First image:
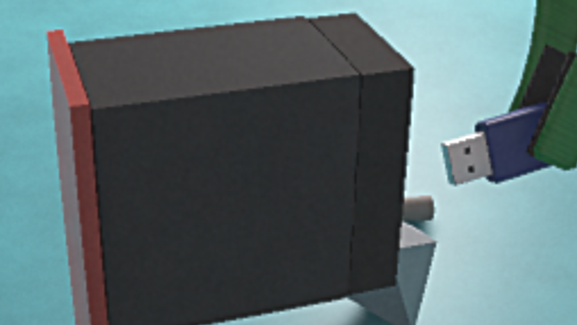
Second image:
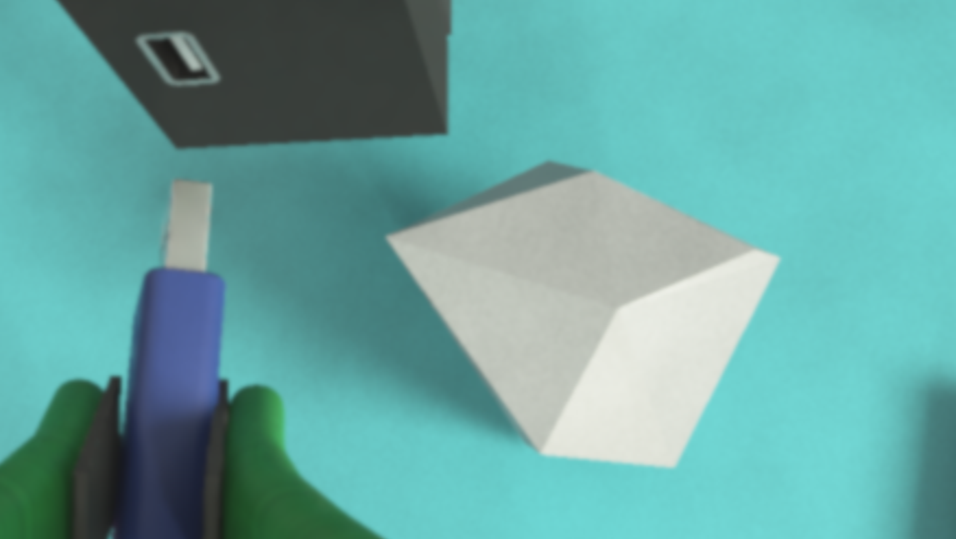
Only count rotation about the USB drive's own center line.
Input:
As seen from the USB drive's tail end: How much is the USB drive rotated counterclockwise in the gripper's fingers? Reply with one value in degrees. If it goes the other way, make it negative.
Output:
-9
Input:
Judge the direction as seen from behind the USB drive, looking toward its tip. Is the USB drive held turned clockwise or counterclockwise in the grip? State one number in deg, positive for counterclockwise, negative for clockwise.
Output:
-9
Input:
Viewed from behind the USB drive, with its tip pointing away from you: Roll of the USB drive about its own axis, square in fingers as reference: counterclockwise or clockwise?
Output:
clockwise
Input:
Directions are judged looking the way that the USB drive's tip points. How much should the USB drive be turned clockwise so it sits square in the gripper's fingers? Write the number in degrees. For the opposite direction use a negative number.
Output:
-9
